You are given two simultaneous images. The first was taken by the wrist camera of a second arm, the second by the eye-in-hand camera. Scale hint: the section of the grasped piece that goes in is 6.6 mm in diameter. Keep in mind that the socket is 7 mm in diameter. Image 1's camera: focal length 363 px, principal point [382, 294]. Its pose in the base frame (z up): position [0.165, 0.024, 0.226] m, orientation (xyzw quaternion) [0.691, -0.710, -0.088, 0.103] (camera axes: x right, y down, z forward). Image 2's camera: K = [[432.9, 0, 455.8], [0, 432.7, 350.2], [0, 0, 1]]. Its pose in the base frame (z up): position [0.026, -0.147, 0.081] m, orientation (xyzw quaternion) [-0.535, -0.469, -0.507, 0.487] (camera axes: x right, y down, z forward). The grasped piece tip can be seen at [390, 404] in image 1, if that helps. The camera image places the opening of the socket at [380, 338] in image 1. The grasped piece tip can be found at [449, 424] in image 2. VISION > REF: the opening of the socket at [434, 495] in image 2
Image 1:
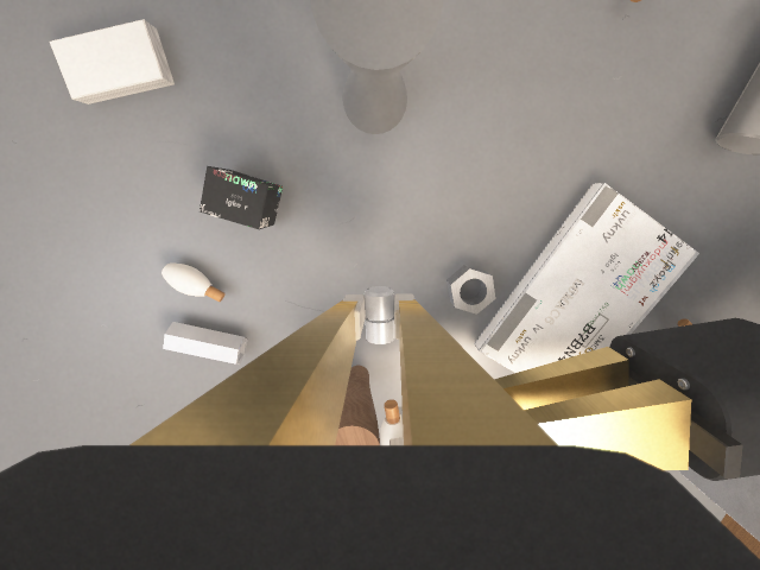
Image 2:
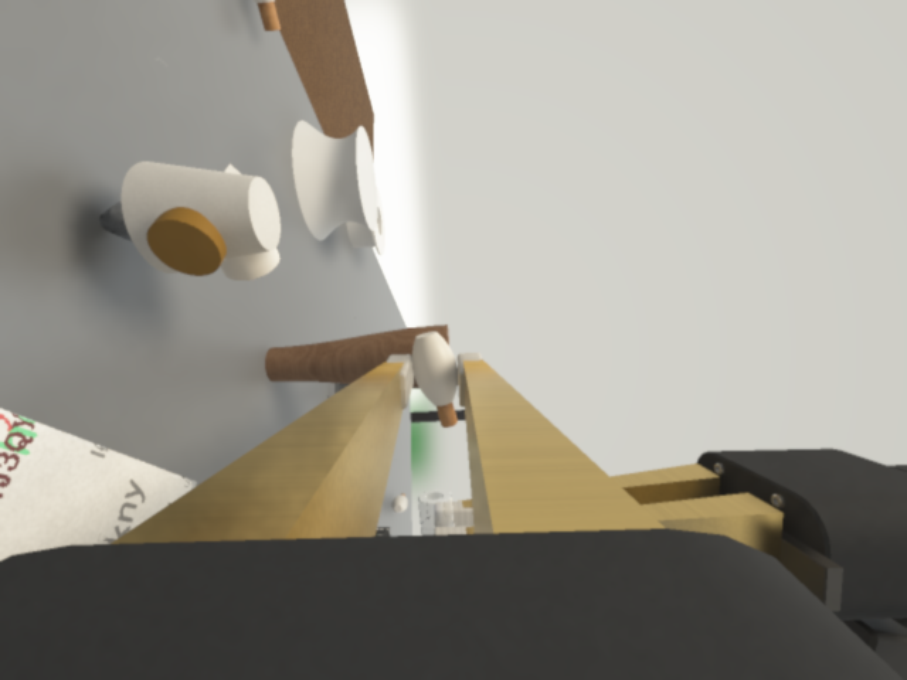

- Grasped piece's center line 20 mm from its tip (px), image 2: [437, 375]
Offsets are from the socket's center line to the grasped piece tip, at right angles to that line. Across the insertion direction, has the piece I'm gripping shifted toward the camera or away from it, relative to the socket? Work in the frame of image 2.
It has shifted toward the camera.
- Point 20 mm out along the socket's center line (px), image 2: [430, 447]
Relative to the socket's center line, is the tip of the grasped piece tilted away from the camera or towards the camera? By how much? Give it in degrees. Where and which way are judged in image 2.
7° away
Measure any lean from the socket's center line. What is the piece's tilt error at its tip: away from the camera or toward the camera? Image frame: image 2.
The tip is off by 7° away from the camera.
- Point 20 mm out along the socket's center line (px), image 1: [381, 376]
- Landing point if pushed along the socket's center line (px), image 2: [455, 498]
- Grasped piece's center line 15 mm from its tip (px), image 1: [394, 427]
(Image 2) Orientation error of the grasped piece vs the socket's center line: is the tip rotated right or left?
Right
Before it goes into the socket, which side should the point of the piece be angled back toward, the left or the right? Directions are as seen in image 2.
It should be angled back toward the left.
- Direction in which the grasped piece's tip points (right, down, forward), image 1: [-0.15, -0.88, -0.45]
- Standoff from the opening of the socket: 30 mm
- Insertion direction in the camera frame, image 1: [-0.02, -0.95, -0.30]
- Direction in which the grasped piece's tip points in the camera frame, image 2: [0.23, 0.95, 0.21]
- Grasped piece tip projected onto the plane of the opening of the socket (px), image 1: [389, 346]
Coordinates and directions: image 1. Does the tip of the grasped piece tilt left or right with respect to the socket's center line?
Left
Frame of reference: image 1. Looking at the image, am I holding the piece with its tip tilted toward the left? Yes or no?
Yes
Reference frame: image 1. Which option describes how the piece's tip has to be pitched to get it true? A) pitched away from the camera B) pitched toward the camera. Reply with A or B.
A
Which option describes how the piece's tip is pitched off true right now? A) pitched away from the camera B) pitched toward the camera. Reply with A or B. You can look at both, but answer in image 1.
B
